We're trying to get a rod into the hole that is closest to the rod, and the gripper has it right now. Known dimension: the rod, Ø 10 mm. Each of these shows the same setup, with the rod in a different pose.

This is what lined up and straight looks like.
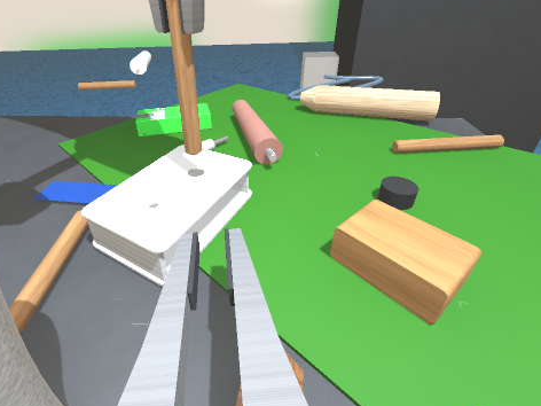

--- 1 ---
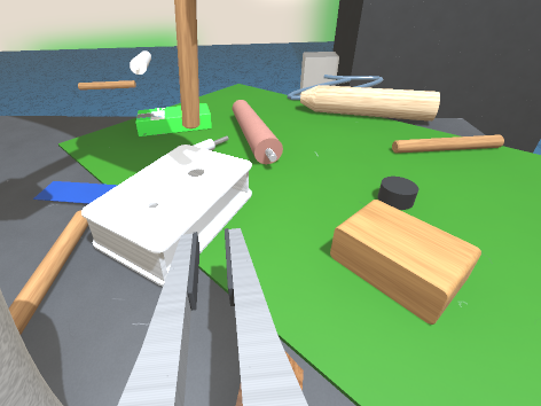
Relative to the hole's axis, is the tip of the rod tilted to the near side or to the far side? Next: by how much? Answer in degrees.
3.1 degrees to the far side
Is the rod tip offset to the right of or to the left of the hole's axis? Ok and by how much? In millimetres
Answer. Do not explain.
0.2 mm right
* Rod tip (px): (191, 125)
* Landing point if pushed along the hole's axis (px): (196, 169)

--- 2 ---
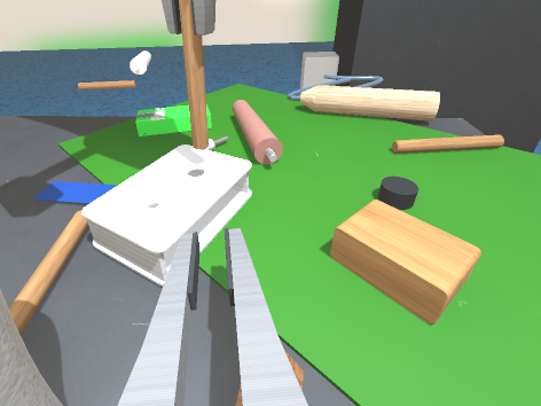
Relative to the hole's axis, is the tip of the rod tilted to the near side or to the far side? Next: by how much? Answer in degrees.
0.8 degrees to the far side
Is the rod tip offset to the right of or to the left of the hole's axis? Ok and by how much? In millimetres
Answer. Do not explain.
4.6 mm right
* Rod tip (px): (200, 146)
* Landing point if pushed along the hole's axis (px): (202, 163)

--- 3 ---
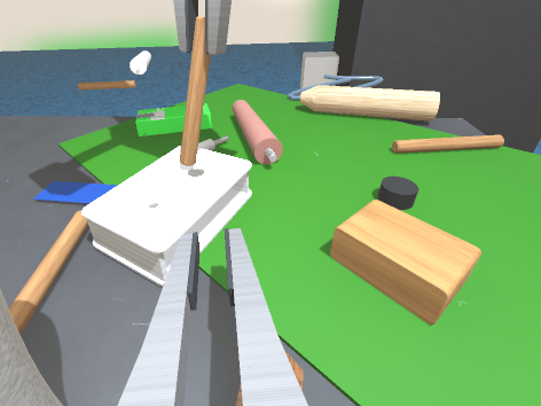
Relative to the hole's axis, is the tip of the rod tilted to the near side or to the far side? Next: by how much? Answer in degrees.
4.8 degrees to the near side
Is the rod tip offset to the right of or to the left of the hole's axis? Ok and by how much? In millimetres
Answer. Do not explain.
4.6 mm left
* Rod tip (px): (187, 162)
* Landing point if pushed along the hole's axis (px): (188, 168)

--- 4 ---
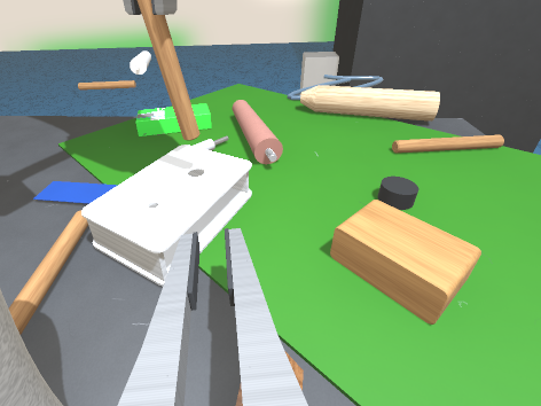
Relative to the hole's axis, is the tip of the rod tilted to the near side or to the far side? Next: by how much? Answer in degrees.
0.0 degrees
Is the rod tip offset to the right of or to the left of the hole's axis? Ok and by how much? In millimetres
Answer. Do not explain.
0.1 mm left
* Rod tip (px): (191, 137)
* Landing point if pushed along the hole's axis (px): (195, 171)

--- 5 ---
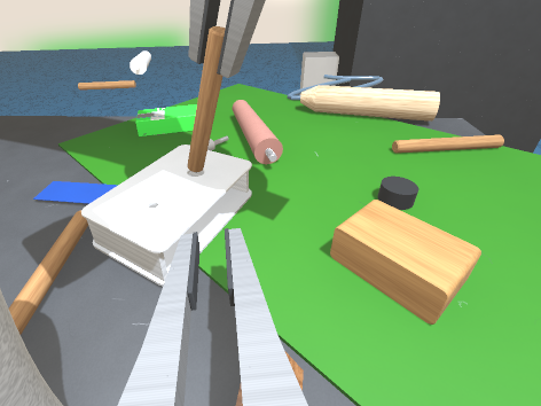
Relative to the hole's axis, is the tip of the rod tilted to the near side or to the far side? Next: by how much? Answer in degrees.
12.6 degrees to the far side
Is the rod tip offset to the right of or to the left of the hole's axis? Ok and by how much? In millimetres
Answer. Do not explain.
0.2 mm left
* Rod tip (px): (195, 167)
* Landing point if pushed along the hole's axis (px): (195, 171)
